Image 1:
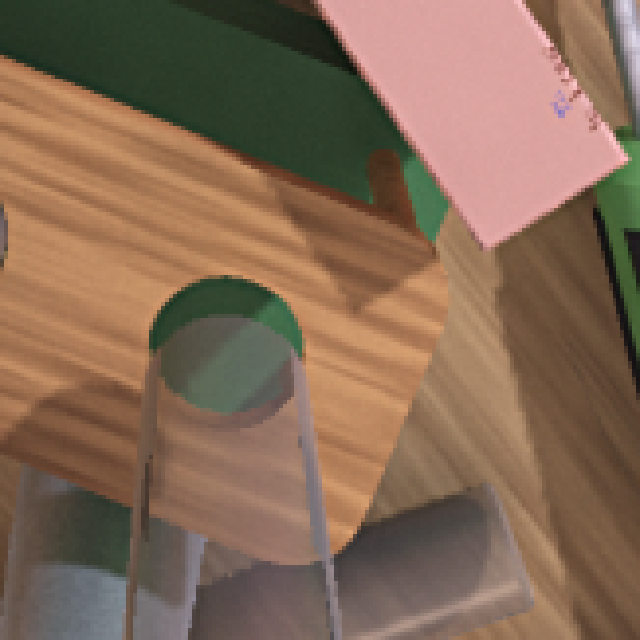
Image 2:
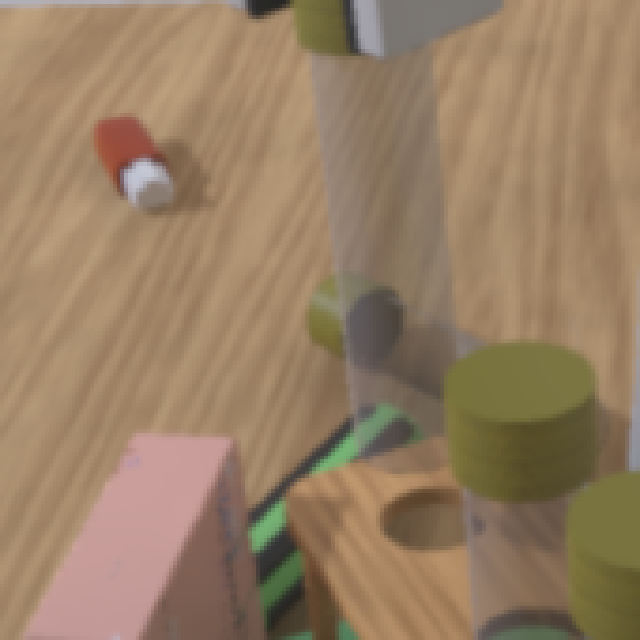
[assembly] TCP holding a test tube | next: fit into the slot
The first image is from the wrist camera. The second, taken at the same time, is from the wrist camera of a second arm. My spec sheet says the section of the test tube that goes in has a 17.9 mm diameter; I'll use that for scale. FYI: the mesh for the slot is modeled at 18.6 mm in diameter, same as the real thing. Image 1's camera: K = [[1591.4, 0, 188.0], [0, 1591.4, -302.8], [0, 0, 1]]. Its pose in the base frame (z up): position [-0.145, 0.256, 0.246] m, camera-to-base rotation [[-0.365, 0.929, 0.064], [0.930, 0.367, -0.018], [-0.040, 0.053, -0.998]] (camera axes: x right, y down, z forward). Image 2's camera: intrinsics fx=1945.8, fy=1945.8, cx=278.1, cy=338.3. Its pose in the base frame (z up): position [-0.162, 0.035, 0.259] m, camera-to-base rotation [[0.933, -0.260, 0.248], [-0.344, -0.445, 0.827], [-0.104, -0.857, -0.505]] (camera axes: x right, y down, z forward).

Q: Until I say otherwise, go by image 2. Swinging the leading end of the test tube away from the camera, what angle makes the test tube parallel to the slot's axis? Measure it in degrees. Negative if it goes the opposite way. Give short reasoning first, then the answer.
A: Leading end at (411, 448)
50 mm back along its center line: (383, 172)
If it were straight, that would be at (388, 175)
The difference has a component of 3.6 px away from the camera
At about 2.88 px/mm, that's 3.6 / 2.88 = 1.2 mm
Its tail end leans asin(1.2 / 50) = 1° that way, so its leading end points towards the camera
Answer: +1

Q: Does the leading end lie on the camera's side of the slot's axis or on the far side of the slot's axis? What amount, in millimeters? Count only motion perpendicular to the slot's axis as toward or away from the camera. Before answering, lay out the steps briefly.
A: Image 2: leading end at (411, 448), slot at (433, 518)
Image 1: leading end at (225, 392), slot at (225, 353)
Let g be the gap along the axis, d the offset away from image 2's camera, and s the offset to the right in image 2
s ≈ -2.6 mm
In image 2 it looks 11.7 mm out along the axis: 0.81 g + 0.59 d = 11.7
In image 1 it looks 0.1 mm across the axis (right is positive): 0.76 d - 0.65 s = 0.1
Solving: g = 16.0 mm, d = -2.1 mm
Answer: 2.1 mm to the camera's side

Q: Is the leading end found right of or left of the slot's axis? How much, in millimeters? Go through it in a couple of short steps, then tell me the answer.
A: Leading end at (411, 448), slot at (433, 518)
Gap along the axis ≈ 16.0 mm
Pushed straight in, it lands at (418, 526)
Its miss has a component of 15.4 px left
Scale that way ≈ 5.92 px/mm
Offset = 15.4 / 5.92 = 2.6 mm
Answer: 2.6 mm left

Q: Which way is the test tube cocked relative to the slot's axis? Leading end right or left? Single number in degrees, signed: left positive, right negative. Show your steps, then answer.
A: Leading end at (411, 448)
50 mm back along its center line: (383, 172)
If it were straight, that would be at (388, 175)
The difference has a component of 5.3 px left
At about 6.59 px/mm, that's 5.3 / 6.59 = 0.8 mm
Its tail end leans asin(0.8 / 50) = 1° that way, so its leading end points right
Answer: -1
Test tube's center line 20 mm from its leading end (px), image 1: (228, 496)
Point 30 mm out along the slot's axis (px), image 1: (220, 494)
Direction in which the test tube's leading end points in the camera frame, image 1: [0.01, -0.06, 1.00]
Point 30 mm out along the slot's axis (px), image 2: (421, 368)
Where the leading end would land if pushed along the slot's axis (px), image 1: (228, 325)

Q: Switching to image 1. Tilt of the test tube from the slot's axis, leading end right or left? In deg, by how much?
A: 2° left
